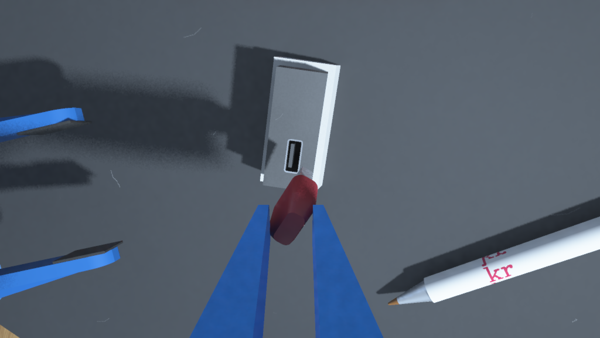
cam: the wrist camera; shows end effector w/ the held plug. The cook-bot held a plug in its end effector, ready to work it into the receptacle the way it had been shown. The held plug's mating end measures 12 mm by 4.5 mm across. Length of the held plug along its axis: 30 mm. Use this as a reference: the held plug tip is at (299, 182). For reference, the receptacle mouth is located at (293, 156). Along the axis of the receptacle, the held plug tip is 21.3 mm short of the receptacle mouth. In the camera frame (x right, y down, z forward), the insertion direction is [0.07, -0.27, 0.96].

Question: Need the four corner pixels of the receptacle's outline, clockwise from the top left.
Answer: (289, 140), (301, 141), (297, 172), (285, 170)
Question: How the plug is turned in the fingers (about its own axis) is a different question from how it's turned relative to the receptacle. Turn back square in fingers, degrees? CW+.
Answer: -30°
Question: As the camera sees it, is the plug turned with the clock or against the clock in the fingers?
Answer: with
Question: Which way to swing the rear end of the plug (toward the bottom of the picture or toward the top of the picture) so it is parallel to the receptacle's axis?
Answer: Up
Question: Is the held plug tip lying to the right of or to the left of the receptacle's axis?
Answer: Right
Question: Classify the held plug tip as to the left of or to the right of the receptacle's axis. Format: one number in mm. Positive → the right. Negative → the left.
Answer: 3.7
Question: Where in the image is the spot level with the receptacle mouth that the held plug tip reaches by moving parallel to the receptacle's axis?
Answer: (302, 166)
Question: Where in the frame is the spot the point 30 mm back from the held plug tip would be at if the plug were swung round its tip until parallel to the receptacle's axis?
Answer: (291, 213)
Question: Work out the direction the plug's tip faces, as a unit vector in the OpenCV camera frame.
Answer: [0.09, -0.42, 0.90]
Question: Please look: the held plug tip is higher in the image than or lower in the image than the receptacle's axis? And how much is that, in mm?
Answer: Lower, 4.0 mm
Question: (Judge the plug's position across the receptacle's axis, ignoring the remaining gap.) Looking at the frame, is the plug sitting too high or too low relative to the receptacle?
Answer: Too low
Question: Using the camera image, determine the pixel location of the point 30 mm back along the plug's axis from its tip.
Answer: (289, 228)
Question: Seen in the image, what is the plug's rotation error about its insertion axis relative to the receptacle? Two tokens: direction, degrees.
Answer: clockwise 23
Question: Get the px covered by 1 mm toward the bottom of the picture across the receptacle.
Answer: 2.5
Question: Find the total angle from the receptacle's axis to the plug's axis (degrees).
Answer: 9 degrees
